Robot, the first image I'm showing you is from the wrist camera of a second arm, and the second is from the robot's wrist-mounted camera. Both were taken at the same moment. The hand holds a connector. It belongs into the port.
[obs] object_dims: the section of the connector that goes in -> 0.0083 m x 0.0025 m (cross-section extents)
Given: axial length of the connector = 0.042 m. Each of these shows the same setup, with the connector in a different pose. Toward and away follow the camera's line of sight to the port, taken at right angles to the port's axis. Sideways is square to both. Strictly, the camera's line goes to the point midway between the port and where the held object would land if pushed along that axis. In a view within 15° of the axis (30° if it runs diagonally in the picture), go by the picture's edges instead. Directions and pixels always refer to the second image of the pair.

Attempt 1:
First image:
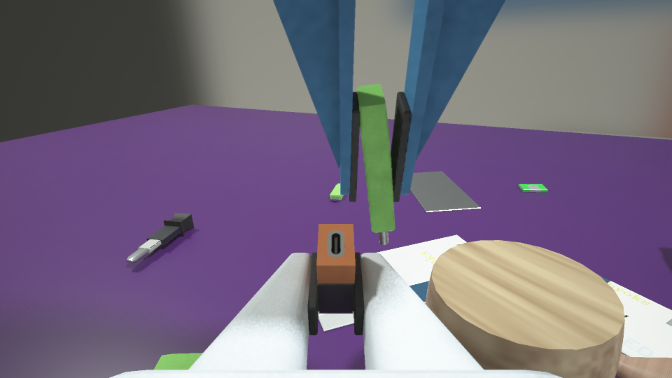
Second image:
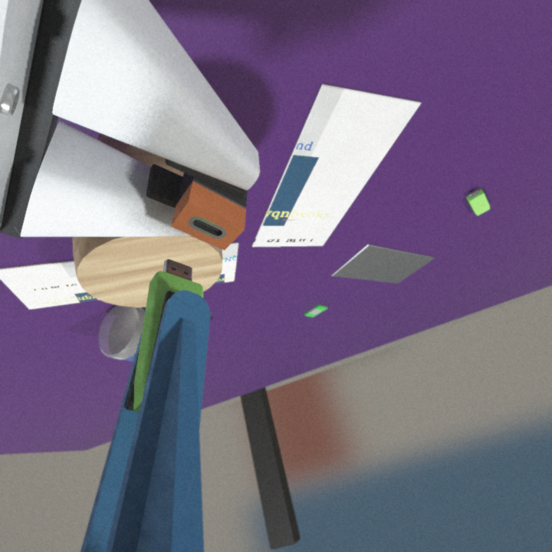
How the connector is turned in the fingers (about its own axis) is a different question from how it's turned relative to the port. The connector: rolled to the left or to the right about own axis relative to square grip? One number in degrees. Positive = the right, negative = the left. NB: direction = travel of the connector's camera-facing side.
0
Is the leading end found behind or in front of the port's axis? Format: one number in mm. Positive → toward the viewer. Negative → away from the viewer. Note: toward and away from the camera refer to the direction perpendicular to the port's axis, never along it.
-12.1

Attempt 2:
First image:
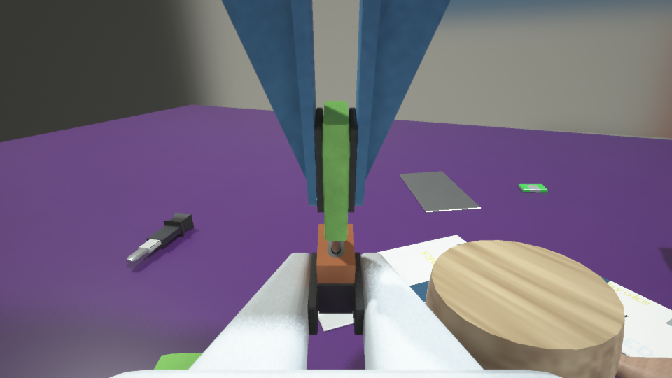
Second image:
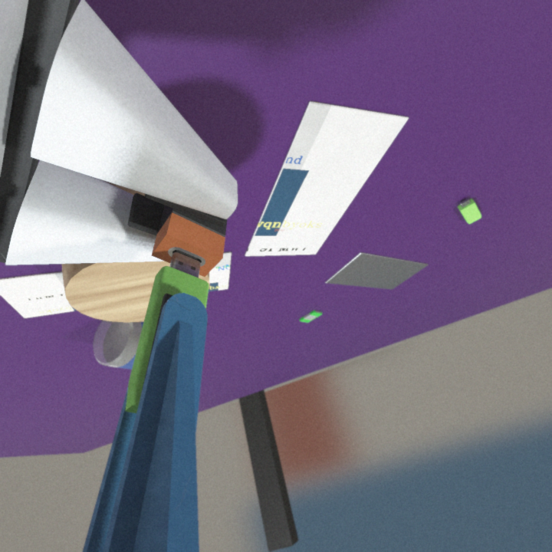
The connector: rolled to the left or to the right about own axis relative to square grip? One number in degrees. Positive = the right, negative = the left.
0
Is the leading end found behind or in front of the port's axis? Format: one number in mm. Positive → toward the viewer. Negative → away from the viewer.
0.0

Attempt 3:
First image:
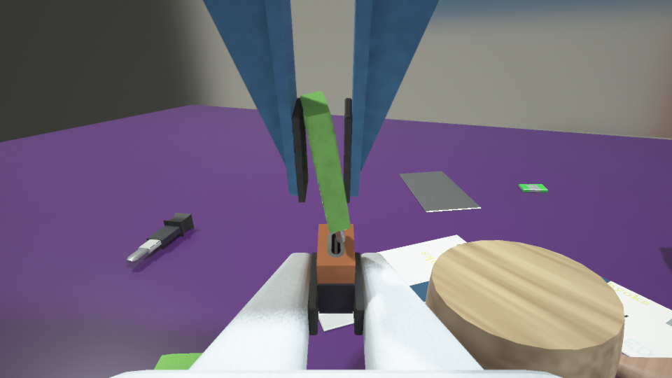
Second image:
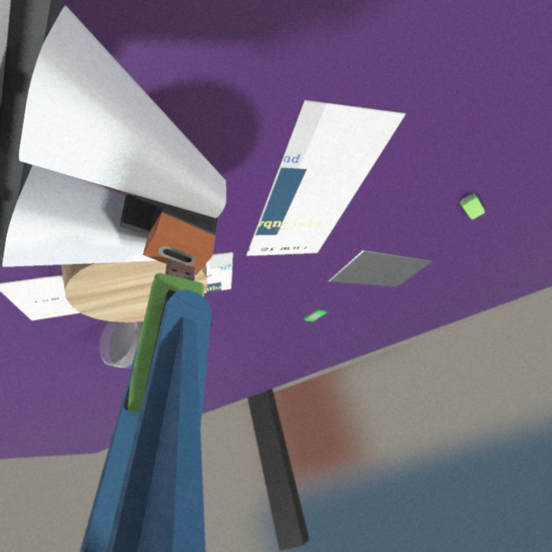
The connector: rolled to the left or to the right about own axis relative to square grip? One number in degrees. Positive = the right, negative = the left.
-12
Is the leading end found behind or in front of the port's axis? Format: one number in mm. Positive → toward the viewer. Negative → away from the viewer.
-1.6

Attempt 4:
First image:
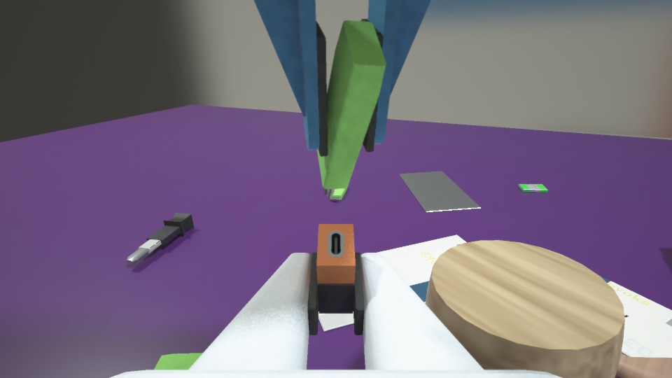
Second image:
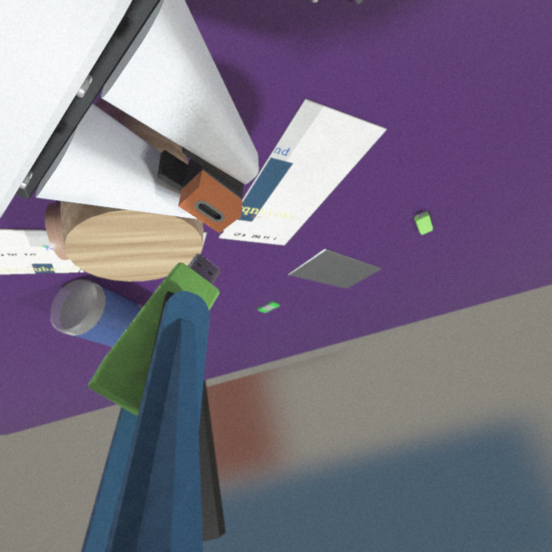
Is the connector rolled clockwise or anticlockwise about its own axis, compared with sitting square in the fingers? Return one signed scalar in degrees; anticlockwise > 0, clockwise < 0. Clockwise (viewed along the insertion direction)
-1
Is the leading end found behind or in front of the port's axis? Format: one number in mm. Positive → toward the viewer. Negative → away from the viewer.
1.5

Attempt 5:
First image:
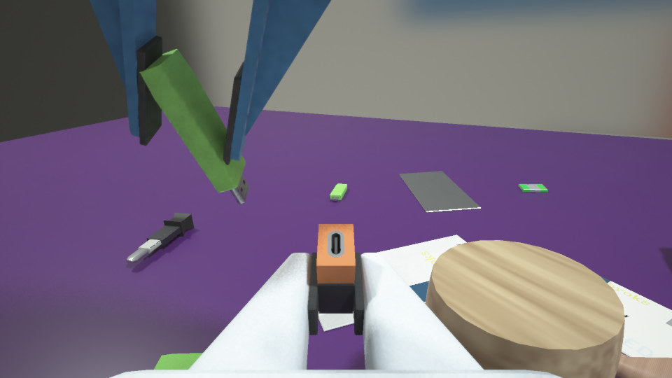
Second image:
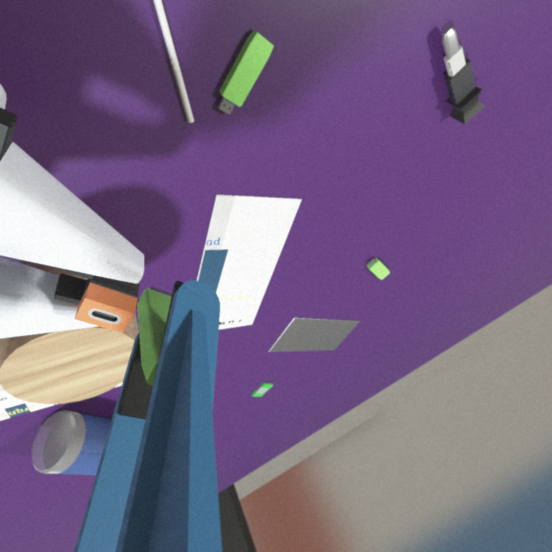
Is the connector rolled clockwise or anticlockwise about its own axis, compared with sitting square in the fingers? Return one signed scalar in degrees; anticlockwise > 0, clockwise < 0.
0
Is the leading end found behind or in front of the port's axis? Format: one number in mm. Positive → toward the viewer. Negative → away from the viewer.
23.9

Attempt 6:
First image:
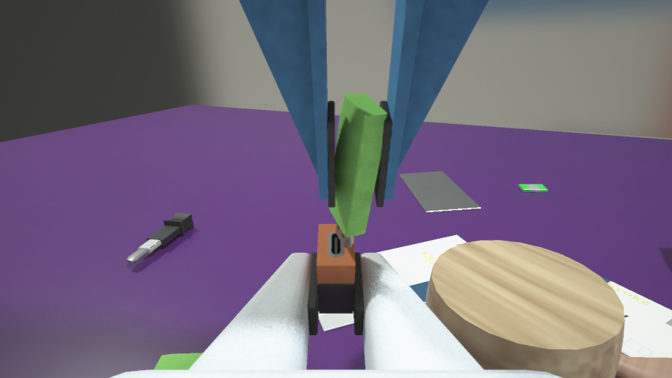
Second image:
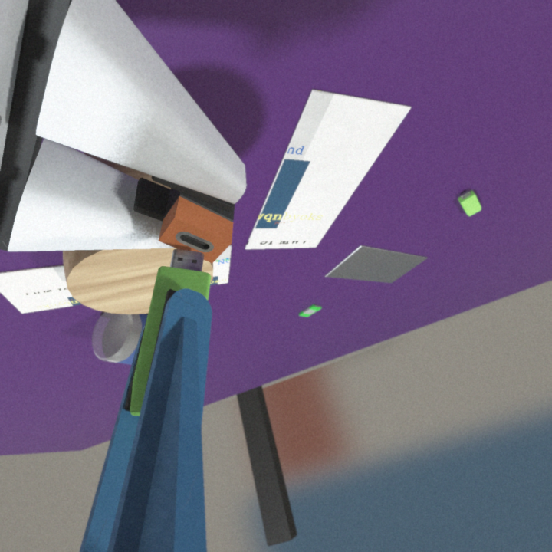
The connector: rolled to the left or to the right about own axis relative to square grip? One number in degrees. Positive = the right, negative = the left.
-22
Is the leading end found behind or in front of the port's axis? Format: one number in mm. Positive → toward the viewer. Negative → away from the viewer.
-1.9
